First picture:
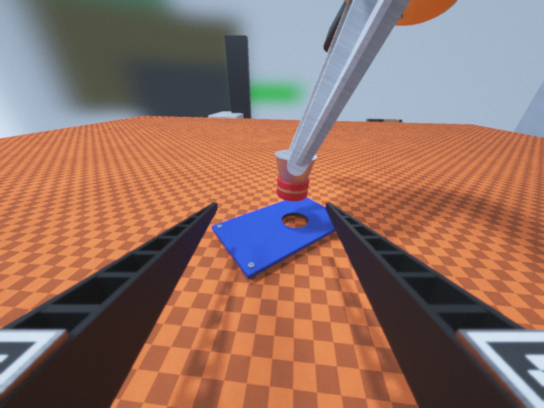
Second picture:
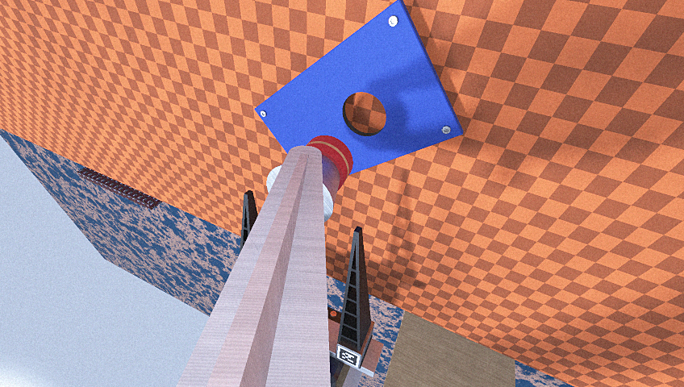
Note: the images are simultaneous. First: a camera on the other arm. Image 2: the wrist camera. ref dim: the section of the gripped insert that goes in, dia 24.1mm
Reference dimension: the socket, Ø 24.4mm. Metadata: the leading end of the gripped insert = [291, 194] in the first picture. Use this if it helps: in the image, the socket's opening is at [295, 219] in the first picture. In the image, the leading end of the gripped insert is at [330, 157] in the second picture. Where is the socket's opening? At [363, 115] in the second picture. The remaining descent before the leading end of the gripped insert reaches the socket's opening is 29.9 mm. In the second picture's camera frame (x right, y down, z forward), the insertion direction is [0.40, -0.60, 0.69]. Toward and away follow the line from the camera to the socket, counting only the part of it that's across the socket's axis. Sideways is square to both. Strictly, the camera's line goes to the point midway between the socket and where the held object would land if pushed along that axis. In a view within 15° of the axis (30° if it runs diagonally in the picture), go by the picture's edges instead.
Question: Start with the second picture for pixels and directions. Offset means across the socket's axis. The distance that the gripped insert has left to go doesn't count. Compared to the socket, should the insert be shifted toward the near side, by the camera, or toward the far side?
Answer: Toward the near side, 11 mm.
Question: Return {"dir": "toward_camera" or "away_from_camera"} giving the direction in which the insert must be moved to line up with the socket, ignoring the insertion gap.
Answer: {"dir": "toward_camera"}
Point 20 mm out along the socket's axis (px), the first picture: [296, 200]
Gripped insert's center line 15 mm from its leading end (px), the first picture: [293, 176]
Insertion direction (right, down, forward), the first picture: [-0.01, 0.87, 0.50]
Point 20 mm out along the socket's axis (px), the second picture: [348, 132]
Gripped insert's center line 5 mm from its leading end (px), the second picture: [325, 162]
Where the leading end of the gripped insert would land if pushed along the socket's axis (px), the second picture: [353, 129]
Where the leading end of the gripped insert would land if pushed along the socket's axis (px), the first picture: [289, 225]
